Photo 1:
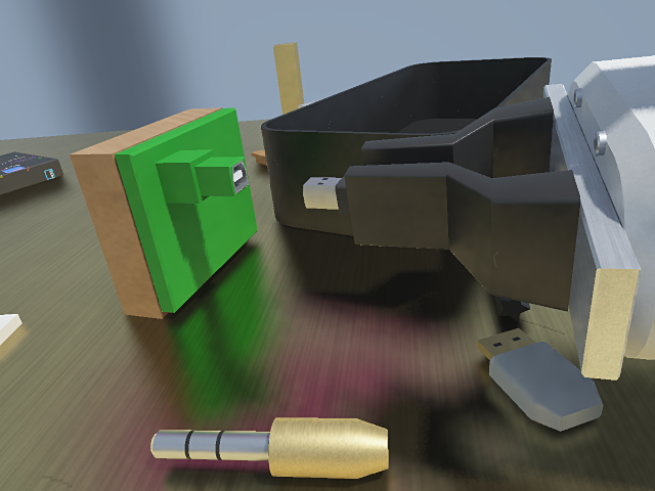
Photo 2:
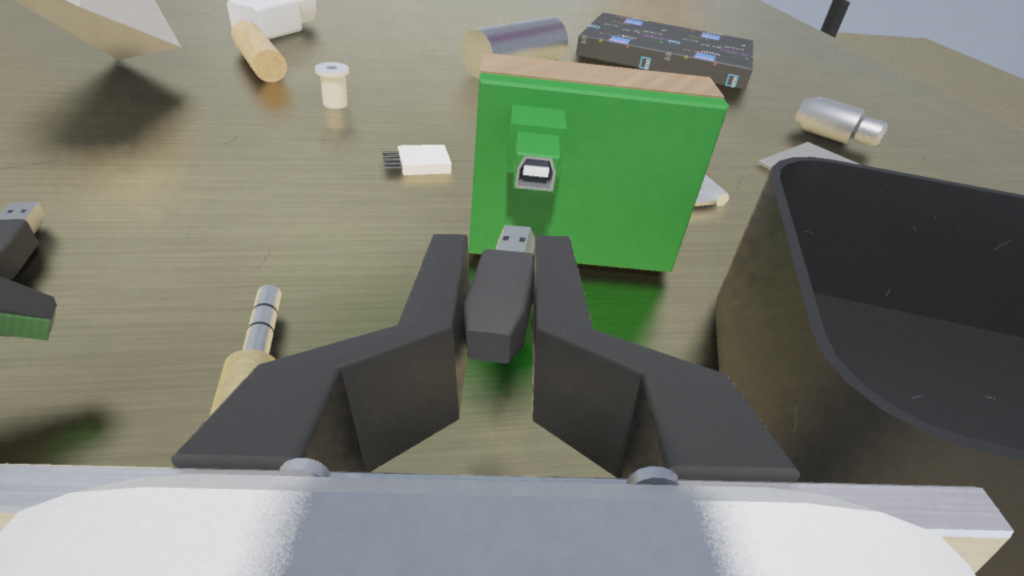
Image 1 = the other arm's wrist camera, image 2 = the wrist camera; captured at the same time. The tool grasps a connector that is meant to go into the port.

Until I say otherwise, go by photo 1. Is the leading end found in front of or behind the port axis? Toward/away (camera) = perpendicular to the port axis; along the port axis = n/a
in front

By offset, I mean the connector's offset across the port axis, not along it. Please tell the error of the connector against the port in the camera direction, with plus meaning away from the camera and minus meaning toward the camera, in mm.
-2.4 mm

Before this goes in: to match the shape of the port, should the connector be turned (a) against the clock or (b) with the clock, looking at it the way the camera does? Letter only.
b

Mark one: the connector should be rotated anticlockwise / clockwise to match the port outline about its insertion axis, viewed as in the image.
clockwise

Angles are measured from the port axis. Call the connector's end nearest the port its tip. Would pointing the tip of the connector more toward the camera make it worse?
No

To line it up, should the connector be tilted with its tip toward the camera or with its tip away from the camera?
Tilt it 7° with its tip toward the camera.
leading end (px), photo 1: [308, 191]
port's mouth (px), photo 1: [239, 176]
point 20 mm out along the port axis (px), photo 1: [295, 176]
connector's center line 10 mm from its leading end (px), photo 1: [337, 192]
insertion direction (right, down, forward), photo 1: [-0.95, -0.05, 0.32]
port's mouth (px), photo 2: [536, 173]
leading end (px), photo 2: [517, 239]
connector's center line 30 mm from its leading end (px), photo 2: [494, 324]
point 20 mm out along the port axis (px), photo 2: [536, 214]
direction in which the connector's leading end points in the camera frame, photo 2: [0.15, -0.58, 0.80]
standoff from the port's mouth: 25.6 mm
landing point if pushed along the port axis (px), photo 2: [519, 184]
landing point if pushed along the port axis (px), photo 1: [236, 190]
